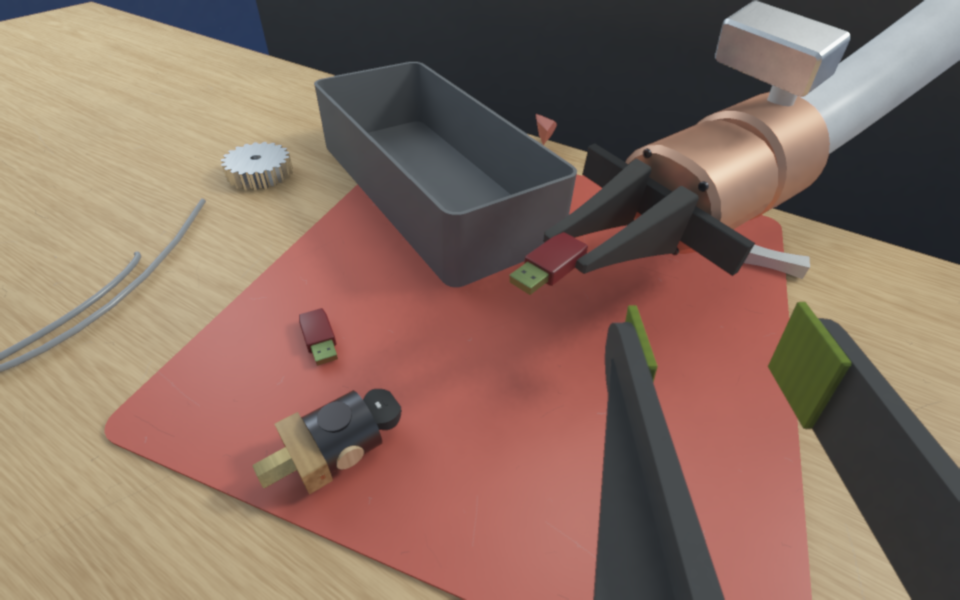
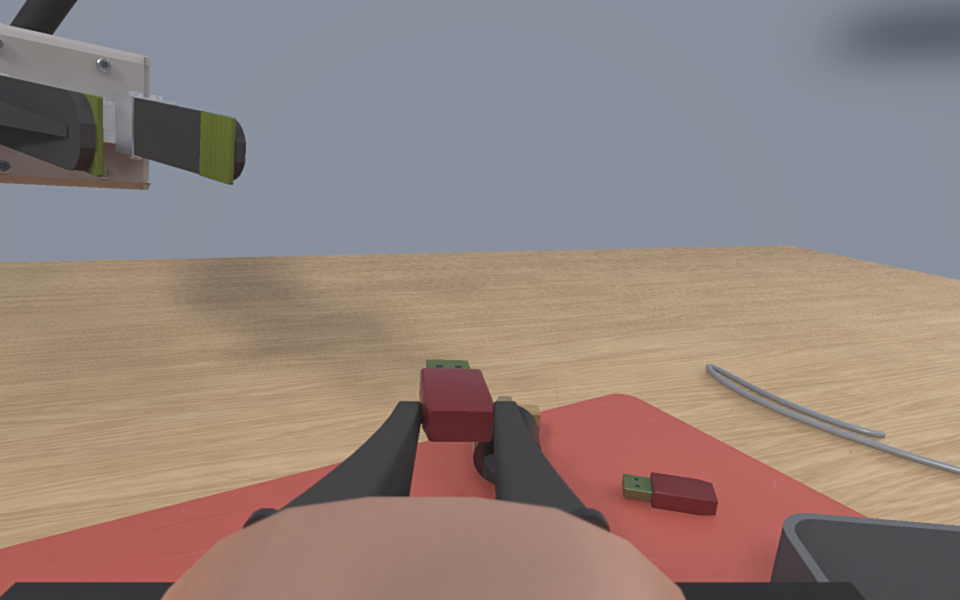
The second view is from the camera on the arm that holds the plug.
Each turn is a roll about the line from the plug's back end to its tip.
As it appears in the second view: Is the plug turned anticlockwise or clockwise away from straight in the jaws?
clockwise
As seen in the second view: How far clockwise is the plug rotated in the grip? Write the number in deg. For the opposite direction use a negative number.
5
